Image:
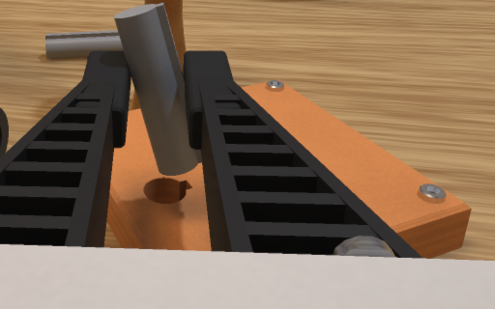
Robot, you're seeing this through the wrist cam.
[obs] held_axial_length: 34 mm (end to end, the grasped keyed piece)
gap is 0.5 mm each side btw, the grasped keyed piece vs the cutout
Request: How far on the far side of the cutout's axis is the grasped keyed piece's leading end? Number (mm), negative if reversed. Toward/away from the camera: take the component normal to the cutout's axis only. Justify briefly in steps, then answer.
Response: Bottom at (178,165), cutout at (164,189)
Gap along the axis ≈ 11.8 mm
Pushed straight in, it lands at (177,210)
Its miss has a component of 20.2 px nearer to the camera
Scale that way ≈ 2.8 px/mm
Offset = 20.2 / 2.8 = 7.2 mm
=> -7.2
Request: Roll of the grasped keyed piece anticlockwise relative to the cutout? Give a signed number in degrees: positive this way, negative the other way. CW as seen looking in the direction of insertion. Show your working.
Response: Across its bottom, its midline runs from (155,169) to (202,160)
Matched to the cutout, that would run from (157,174) to (199,155)
So it's rolled about 25° clockwise
=> -25
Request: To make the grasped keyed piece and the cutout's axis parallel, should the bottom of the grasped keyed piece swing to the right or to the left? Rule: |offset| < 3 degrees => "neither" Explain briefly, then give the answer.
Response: Bottom at (178,165)
30 mm back along its center line: (140,31)
If it were straight, that would be at (180,32)
The difference has a component of 40.0 px to the left
At about 5.15 px/mm, that's 40.0 / 5.15 = 7.8 mm
Its top leans asin(7.8 / 30) = 15° that way, so its bottom points to the right
=> left
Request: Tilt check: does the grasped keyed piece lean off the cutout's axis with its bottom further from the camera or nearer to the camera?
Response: nearer
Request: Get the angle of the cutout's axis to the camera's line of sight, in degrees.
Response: 53 degrees
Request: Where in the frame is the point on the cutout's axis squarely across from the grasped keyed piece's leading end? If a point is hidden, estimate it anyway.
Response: (165,145)
